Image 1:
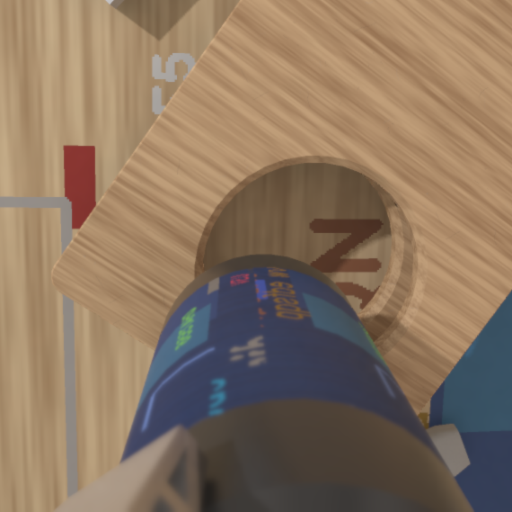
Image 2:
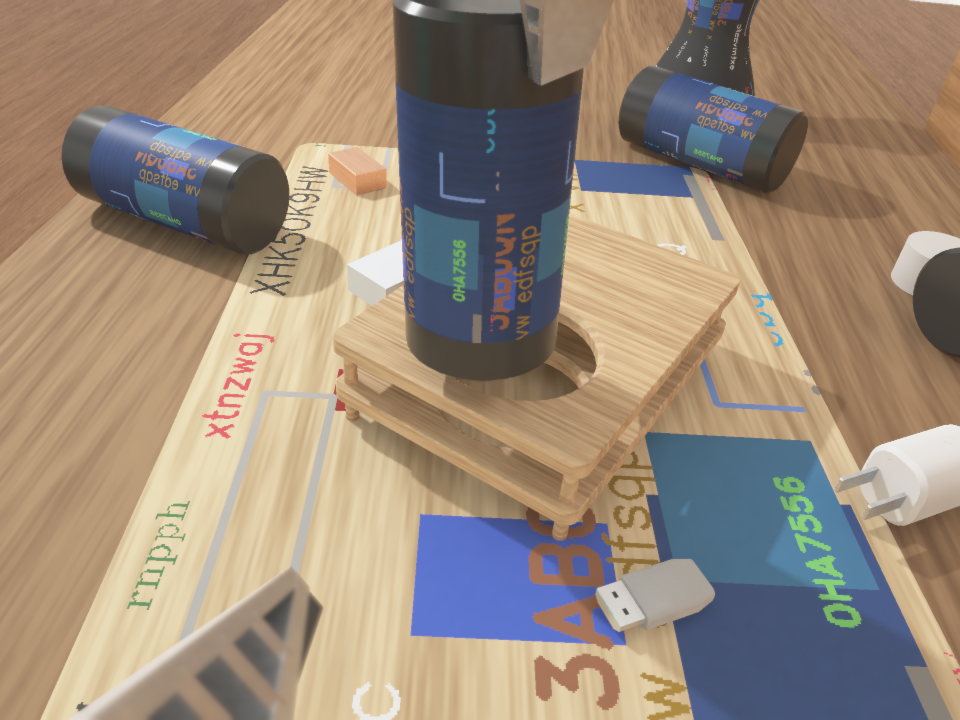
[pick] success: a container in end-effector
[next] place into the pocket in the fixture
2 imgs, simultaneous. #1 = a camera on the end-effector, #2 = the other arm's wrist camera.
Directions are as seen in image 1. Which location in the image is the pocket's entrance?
[313, 273]

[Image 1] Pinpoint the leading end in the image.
[261, 351]

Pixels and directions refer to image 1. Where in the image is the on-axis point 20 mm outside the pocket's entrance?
[327, 297]

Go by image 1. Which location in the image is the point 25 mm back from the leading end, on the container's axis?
[266, 394]

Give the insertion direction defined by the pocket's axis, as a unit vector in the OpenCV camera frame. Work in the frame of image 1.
[-0.13, -0.16, 0.98]

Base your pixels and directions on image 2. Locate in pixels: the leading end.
[480, 339]

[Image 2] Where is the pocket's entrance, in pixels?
[518, 343]

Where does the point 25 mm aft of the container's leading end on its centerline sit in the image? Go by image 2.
[483, 272]

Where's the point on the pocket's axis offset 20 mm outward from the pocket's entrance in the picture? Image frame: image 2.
[524, 295]

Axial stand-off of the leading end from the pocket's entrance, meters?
0.0125 m

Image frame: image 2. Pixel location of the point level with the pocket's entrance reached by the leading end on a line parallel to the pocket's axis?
[478, 369]

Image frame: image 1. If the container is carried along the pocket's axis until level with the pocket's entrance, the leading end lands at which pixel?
[257, 332]

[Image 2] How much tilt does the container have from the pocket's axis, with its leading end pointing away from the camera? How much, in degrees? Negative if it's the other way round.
-2

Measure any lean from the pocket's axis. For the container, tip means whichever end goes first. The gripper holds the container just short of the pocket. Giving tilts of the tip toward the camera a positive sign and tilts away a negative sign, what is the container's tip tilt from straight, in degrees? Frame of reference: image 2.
+2°

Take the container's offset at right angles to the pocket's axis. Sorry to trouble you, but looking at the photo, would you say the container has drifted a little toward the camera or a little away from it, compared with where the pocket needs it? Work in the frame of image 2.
toward

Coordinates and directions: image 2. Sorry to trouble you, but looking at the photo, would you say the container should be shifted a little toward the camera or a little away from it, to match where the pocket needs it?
away

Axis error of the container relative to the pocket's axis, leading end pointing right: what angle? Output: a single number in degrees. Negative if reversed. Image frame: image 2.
3

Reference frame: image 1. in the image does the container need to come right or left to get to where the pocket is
right
